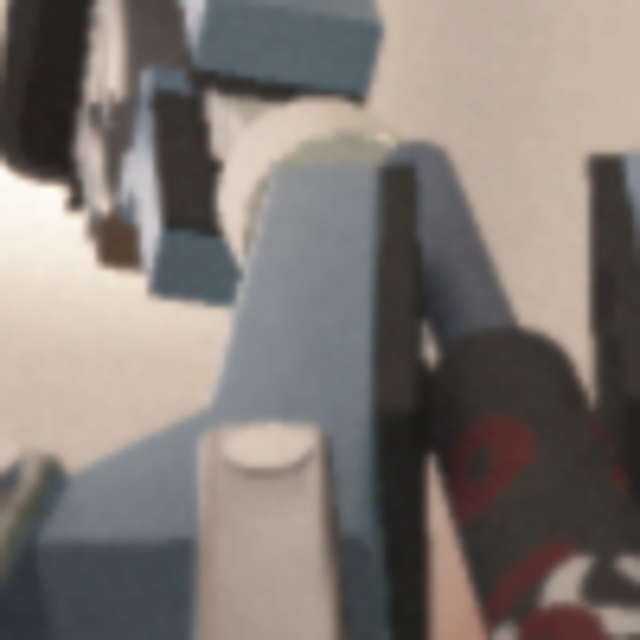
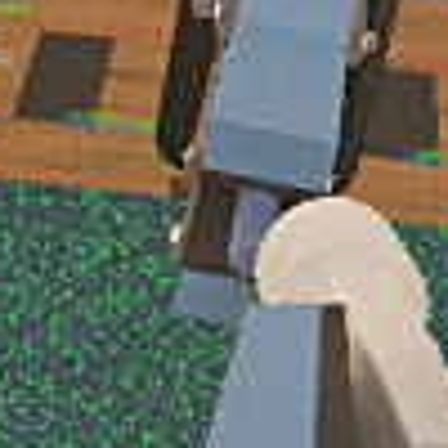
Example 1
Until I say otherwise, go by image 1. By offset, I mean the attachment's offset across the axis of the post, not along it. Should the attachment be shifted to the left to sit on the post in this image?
No
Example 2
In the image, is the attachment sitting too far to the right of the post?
No
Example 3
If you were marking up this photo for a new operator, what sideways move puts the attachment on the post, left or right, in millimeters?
Right, 6.9 mm
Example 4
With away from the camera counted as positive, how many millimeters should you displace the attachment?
-7.8 mm
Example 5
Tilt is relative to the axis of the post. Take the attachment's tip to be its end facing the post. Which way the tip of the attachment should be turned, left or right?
It should be turned to the left.
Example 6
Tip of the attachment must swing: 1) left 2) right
1
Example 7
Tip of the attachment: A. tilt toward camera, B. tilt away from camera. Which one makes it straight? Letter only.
B
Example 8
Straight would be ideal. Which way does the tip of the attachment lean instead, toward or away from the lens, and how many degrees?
Toward the lens, 9°
